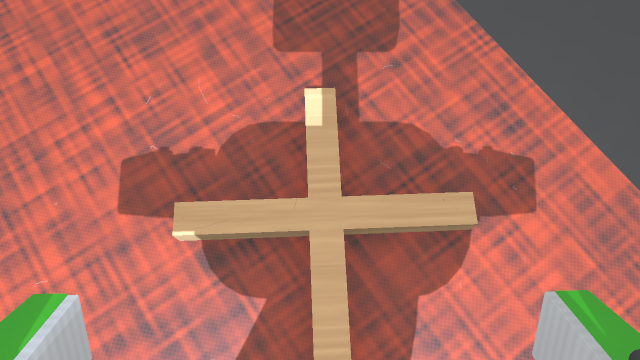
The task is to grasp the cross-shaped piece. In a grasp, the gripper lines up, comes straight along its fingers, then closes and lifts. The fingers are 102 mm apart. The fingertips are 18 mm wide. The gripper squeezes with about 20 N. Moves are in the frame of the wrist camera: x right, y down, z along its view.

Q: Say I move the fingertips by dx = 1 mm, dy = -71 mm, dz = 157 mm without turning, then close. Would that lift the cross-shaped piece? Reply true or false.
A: true

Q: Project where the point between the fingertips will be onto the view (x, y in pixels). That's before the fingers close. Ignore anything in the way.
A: (319, 111)

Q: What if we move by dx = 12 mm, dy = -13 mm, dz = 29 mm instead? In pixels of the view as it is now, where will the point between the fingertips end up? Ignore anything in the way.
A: (357, 248)

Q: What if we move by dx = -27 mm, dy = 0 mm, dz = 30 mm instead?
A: (222, 292)

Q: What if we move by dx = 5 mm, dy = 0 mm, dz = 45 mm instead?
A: (331, 280)
